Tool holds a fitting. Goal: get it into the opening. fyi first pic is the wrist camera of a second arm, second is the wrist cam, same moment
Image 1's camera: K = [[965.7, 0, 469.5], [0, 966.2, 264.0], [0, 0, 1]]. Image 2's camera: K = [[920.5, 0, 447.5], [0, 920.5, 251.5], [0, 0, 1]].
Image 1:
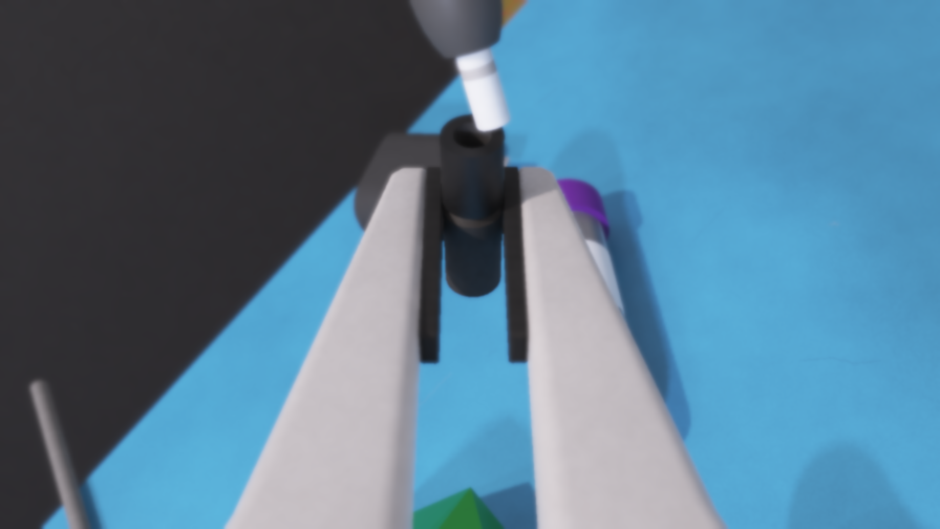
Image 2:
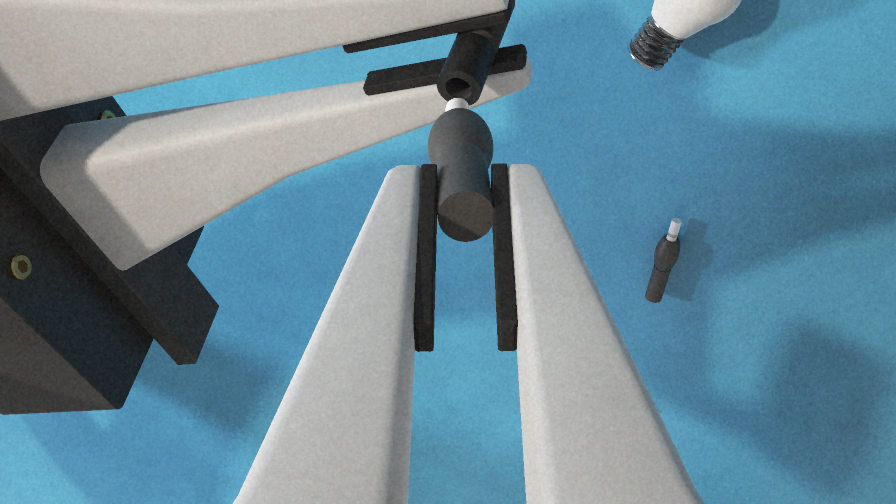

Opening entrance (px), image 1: [472, 135]
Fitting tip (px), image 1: [494, 123]
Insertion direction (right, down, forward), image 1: [0.01, 0.66, 0.75]
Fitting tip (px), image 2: [457, 108]
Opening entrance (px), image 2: [458, 88]
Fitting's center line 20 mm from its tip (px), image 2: [461, 160]
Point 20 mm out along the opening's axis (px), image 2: [419, 182]
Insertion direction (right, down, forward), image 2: [0.27, -0.75, 0.60]
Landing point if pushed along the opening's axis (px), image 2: [460, 100]
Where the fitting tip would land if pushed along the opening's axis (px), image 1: [494, 137]
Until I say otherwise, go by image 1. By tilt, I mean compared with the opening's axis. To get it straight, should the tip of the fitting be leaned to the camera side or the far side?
Lean it 23° to the far side.
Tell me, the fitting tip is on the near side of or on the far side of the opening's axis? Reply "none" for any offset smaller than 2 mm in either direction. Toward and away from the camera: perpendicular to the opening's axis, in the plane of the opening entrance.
none
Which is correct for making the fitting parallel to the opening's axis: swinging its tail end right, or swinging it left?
Right
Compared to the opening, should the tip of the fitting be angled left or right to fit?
Left.
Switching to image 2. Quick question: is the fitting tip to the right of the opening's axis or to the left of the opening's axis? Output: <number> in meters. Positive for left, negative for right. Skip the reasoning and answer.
-0.0010
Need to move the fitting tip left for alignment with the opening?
Yes
